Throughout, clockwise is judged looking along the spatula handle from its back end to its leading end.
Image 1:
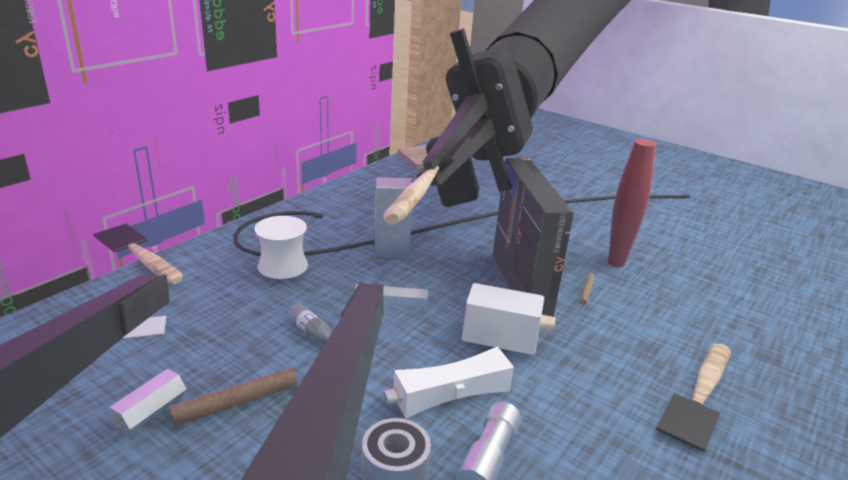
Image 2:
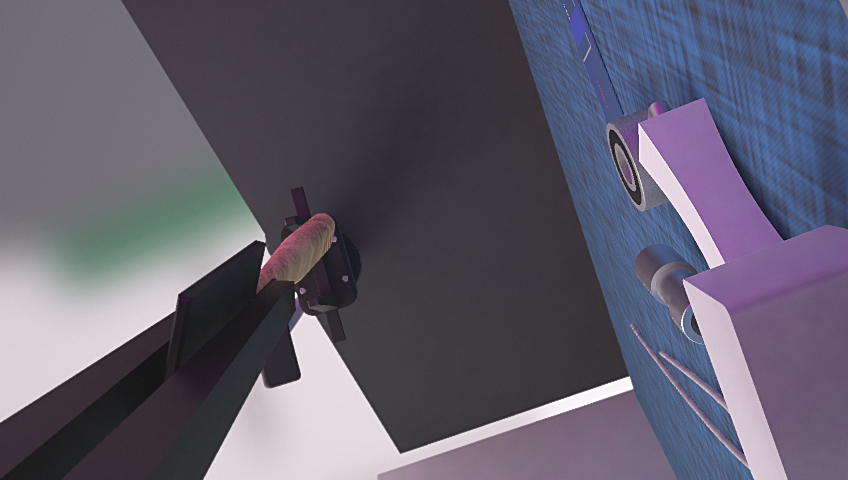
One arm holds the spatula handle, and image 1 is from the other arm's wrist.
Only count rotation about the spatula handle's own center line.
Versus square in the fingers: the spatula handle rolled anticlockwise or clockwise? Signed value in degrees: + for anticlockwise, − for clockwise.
-15
